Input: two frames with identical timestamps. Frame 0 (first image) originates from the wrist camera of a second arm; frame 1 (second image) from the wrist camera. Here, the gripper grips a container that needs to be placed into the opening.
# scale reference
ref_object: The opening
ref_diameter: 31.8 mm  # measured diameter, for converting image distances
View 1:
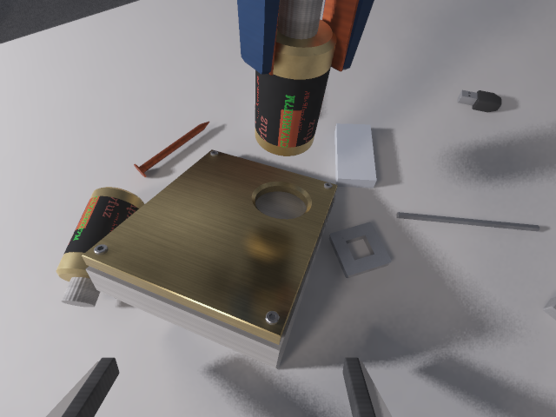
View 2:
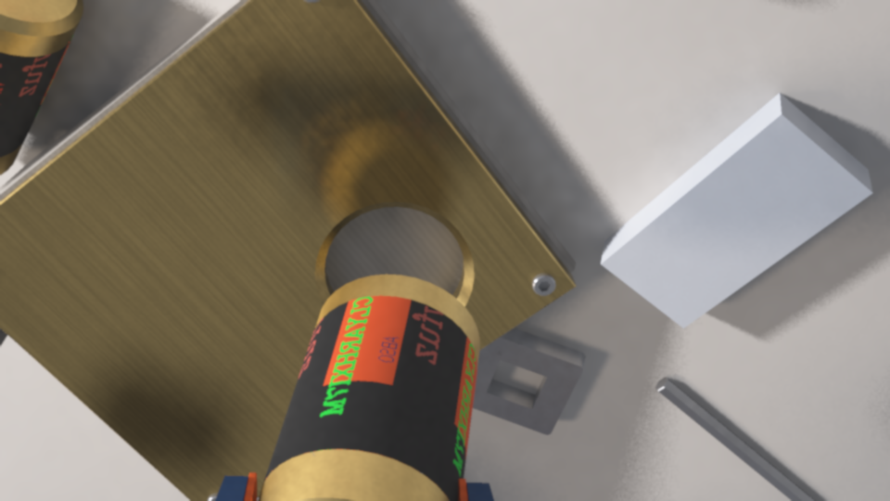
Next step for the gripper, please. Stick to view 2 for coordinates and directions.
Tilt the container's tail end 9° right and 13° closer to the camera, pivoting on its leading end. Move the container 1 mm left and 6 mm farther from the camera. Then push it straight in.
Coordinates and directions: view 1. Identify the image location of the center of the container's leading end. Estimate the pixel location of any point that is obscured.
(284, 137)
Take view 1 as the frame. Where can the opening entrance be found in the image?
(281, 198)
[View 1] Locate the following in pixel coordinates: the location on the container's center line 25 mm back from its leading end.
(289, 95)
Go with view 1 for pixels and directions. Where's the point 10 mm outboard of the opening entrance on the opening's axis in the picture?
(283, 185)
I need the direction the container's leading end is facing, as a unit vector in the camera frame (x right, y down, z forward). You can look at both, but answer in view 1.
[-0.08, 0.55, 0.83]
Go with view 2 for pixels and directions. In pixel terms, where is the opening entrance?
(394, 275)
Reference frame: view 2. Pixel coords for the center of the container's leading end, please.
(399, 331)
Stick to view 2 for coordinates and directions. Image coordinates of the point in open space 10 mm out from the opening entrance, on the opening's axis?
(395, 296)
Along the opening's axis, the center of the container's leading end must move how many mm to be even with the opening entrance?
36 mm
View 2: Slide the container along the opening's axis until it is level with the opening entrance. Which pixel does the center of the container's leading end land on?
(398, 251)
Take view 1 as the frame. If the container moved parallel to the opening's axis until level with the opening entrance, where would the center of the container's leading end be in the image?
(277, 192)
